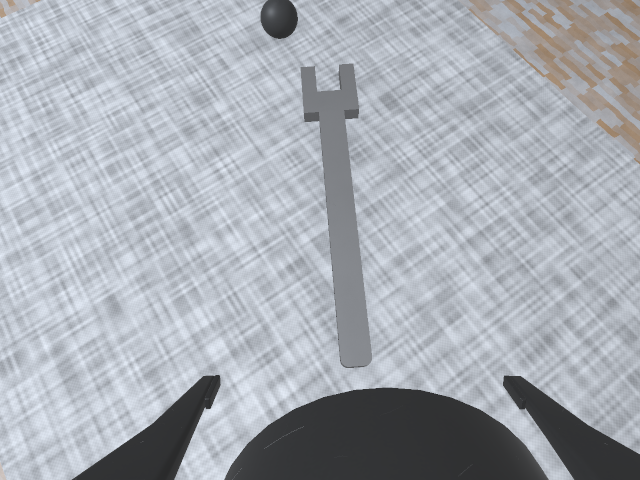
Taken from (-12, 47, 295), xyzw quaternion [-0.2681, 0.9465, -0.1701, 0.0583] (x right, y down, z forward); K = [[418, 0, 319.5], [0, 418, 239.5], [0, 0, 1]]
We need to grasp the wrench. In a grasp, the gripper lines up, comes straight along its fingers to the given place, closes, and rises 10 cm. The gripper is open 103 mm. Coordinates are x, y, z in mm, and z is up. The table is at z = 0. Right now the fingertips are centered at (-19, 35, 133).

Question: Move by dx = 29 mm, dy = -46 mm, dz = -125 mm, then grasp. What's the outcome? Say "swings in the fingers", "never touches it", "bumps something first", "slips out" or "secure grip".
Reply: swings in the fingers

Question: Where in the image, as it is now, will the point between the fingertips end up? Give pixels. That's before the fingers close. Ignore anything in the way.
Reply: (345, 303)

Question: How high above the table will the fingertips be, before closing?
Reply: 8 mm

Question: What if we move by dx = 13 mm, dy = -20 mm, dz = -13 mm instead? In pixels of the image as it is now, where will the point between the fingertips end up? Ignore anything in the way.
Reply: (356, 320)

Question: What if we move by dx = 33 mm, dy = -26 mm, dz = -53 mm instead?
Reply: (322, 304)

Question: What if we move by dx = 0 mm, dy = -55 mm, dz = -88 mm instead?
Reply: (396, 303)

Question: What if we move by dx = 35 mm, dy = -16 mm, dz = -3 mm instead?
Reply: (303, 294)

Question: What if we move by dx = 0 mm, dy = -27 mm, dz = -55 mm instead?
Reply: (379, 336)

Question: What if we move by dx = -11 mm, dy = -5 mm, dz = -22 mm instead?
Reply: (386, 386)

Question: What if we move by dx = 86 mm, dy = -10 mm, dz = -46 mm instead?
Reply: (219, 273)

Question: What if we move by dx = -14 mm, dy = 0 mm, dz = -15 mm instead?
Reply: (389, 401)
